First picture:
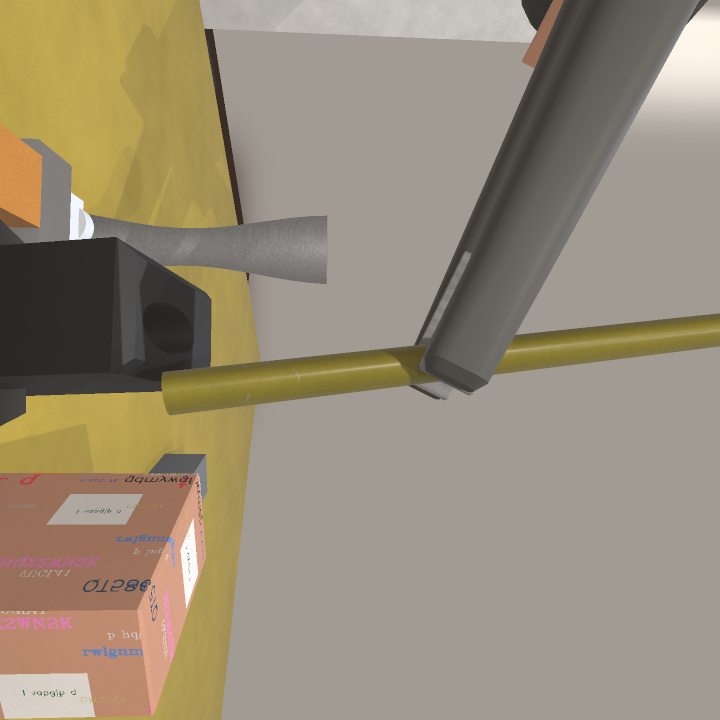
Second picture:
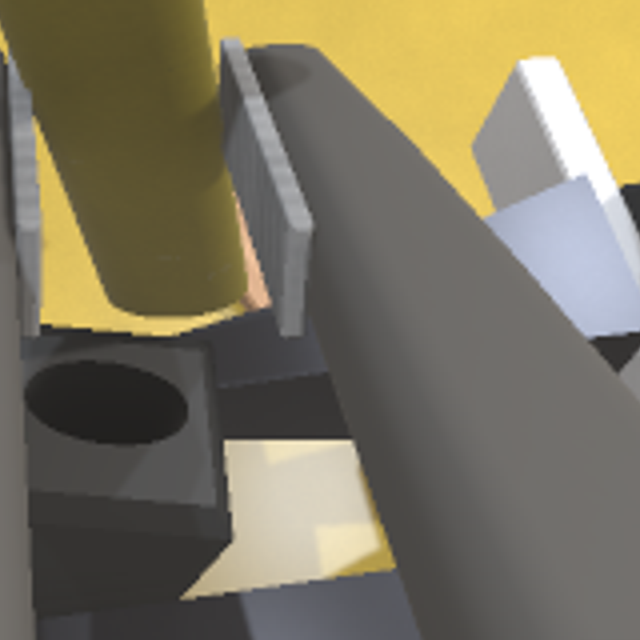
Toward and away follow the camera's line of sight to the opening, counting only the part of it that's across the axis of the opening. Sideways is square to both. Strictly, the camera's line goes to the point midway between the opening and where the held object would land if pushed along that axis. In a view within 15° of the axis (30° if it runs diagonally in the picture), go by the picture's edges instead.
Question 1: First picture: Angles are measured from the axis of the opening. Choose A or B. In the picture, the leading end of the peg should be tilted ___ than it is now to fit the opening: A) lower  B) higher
B

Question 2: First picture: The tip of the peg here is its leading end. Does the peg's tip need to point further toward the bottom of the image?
No

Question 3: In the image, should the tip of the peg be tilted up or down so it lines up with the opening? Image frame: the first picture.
up

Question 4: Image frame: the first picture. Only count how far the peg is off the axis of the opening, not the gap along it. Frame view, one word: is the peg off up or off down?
down

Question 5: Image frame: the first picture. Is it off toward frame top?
No

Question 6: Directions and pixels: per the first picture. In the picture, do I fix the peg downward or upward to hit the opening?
Fix it upward in the picture.

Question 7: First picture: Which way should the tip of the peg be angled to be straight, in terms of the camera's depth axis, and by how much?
Away from the camera, 22.4°

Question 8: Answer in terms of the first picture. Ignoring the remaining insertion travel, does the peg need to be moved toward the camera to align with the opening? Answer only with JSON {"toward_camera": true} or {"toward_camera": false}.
{"toward_camera": false}

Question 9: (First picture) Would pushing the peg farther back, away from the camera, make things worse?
No

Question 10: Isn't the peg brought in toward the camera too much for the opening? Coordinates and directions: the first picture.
Yes
